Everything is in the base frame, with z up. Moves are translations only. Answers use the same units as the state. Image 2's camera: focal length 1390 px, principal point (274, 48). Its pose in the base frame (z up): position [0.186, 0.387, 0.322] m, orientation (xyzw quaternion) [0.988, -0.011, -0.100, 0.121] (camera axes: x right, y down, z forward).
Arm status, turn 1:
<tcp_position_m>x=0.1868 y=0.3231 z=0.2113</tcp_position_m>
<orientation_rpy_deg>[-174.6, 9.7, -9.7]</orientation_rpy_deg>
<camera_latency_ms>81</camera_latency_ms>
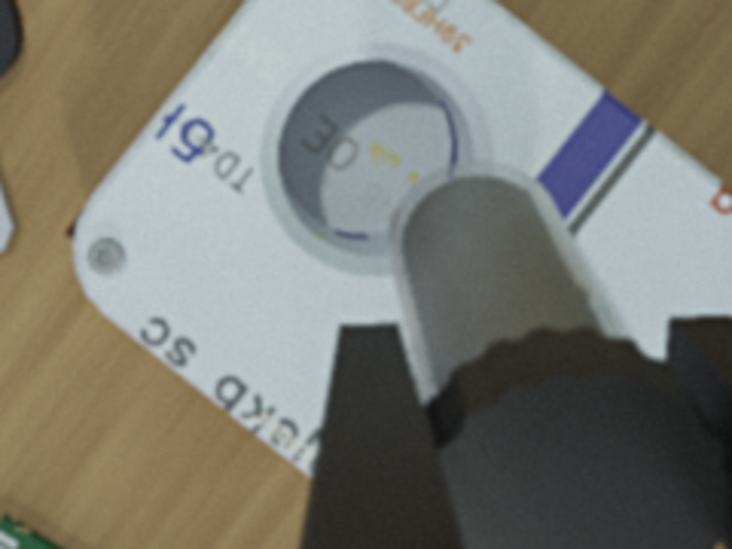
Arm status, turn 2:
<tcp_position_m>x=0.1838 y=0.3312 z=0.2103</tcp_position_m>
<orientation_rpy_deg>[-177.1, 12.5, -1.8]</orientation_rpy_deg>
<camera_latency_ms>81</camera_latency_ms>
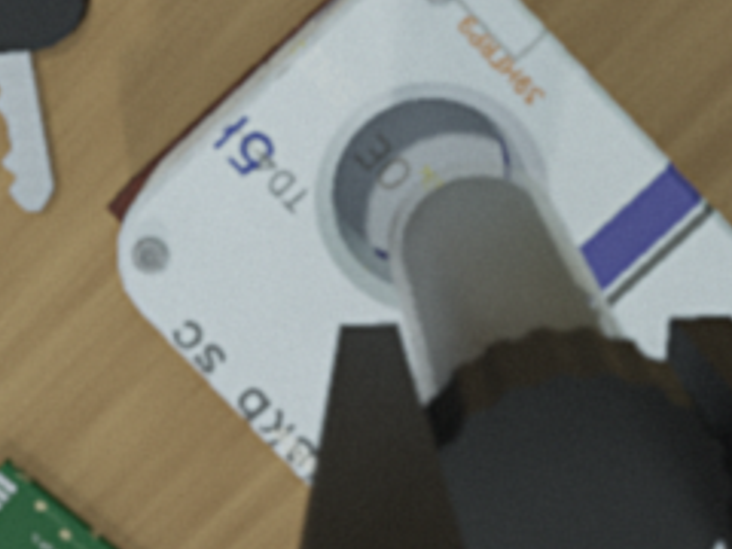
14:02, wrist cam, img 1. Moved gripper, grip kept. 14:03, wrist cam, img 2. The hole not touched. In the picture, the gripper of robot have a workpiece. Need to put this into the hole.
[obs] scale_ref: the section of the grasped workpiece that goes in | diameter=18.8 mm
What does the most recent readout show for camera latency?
81 ms
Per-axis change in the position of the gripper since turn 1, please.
x=-0.0030 y=0.0081 z=-0.0010
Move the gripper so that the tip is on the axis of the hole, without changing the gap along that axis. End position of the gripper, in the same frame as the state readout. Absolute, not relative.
x=0.1800 y=0.3345 z=0.2105
